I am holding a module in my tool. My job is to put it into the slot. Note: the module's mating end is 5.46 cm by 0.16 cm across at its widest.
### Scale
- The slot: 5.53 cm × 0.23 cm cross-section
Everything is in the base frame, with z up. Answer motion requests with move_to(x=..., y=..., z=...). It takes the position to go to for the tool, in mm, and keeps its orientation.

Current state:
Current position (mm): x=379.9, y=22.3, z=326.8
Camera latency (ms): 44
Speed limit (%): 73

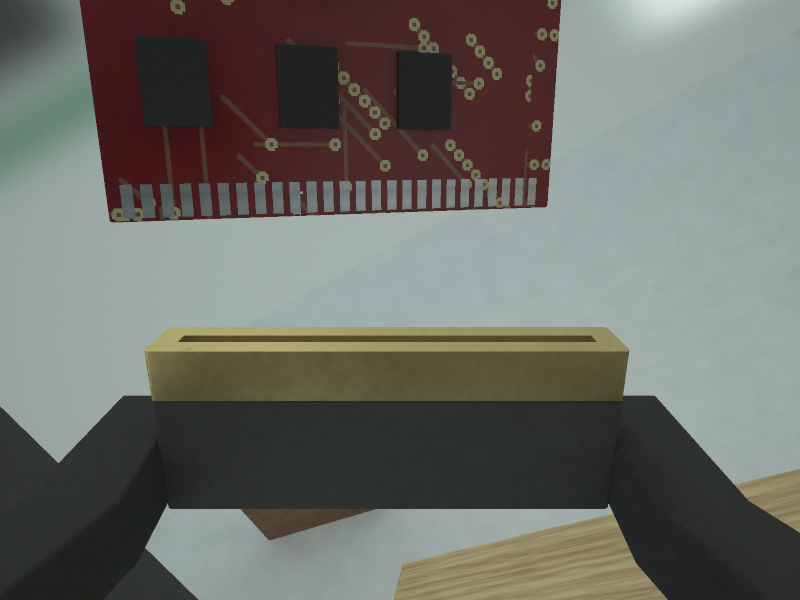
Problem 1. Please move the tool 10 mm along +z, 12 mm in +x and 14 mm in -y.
move_to(x=391.9, y=8.3, z=336.8)
